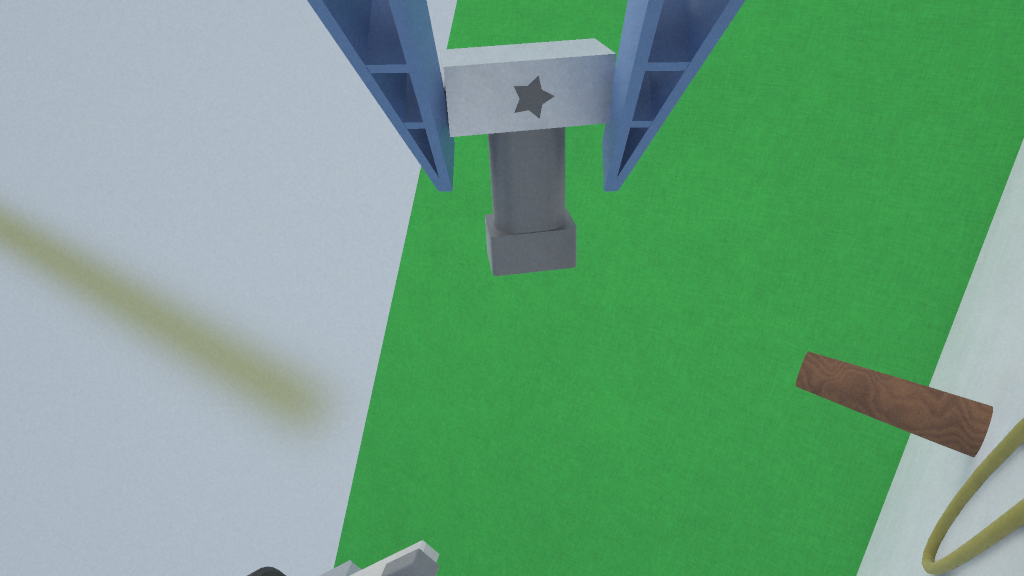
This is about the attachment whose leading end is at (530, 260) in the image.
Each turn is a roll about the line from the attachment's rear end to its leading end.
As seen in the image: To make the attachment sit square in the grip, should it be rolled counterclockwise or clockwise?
clockwise

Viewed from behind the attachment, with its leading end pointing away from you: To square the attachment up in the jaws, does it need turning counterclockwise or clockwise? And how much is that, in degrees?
10° clockwise

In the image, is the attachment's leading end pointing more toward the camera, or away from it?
away

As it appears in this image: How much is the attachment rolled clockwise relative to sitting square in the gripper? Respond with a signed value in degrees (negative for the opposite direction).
-10
